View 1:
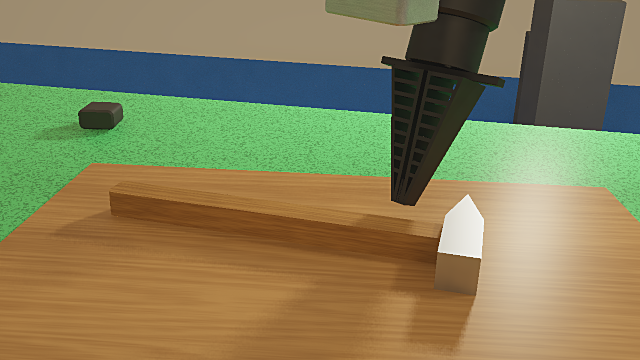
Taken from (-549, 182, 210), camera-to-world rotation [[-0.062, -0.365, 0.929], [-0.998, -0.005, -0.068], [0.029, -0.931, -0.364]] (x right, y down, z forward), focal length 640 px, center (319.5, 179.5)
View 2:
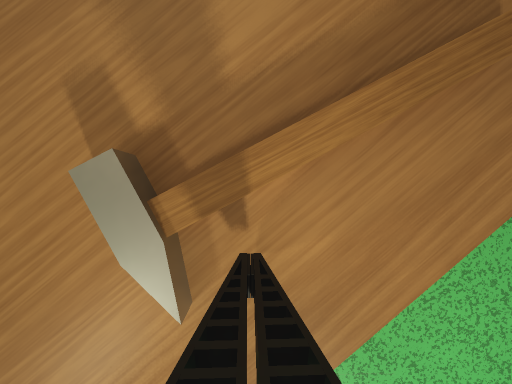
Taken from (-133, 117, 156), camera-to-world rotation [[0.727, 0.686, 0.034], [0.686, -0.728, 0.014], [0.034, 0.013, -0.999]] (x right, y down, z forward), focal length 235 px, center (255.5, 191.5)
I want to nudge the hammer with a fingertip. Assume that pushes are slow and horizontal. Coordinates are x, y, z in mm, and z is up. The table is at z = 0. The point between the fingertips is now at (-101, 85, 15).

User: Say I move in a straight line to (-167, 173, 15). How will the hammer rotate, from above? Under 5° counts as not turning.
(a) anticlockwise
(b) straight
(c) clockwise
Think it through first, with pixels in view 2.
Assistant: The push goes from (250, 264) to (271, 82).
In view 2, it goes mostly up.
The center of mass is at (168, 208).
The push's line passes right of the center of mass.
Pushing up, right of the center of mass, turns it counterclockwise.
Answer: a

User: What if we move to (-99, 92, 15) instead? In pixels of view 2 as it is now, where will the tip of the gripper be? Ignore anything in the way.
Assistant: (260, 257)

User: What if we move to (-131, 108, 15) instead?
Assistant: (241, 202)
